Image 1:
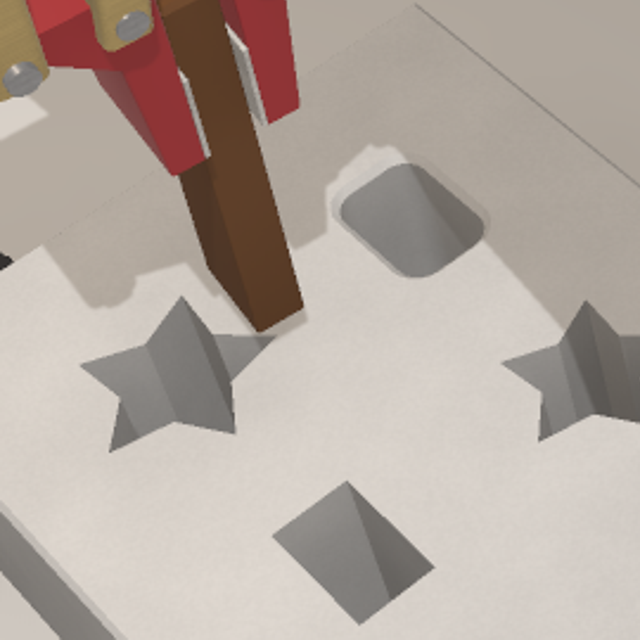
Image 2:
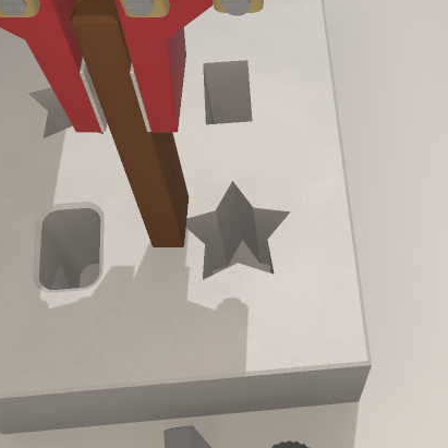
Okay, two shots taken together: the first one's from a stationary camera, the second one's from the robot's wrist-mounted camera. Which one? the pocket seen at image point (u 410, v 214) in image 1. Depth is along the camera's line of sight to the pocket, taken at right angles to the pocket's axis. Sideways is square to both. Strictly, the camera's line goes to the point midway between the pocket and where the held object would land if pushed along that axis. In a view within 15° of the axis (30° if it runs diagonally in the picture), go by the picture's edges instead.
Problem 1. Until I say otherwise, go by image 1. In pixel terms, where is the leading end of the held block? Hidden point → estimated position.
(256, 289)

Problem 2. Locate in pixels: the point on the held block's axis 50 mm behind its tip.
(196, 90)

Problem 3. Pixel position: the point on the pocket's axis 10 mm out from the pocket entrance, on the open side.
(398, 174)

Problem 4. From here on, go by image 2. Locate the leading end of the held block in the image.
(171, 222)

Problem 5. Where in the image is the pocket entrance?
(69, 246)

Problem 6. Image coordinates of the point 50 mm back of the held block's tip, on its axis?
(132, 94)

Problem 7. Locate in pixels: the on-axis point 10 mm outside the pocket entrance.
(58, 230)

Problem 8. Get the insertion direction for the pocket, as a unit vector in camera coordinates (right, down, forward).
[-0.01, 0.41, 0.91]

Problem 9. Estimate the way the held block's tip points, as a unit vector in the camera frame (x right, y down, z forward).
[0.00, 0.50, 0.87]

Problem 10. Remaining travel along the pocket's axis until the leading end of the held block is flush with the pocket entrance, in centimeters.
0.73 cm

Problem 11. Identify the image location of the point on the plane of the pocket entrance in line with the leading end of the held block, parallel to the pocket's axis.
(175, 234)

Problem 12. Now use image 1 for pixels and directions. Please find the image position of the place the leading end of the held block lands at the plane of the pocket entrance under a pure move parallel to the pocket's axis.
(267, 318)

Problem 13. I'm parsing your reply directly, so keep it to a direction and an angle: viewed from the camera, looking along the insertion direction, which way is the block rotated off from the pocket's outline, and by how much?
clockwise 5.4°

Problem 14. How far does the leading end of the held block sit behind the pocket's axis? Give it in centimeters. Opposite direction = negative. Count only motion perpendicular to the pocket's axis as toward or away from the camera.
-1.16

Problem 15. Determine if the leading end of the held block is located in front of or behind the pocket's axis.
In front

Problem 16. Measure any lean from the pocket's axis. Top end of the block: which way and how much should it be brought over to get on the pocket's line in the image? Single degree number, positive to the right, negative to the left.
-2.4°

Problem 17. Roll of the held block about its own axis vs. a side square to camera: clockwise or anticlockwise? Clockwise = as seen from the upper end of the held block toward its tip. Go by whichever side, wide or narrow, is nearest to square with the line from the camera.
Anticlockwise

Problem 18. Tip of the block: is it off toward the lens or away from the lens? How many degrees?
Away from the lens, 5.5°

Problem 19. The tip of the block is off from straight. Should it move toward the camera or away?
toward

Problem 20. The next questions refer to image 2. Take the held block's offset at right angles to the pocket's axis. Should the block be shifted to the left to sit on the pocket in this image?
Yes

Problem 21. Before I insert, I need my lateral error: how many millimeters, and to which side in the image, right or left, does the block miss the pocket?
26.5 mm, right
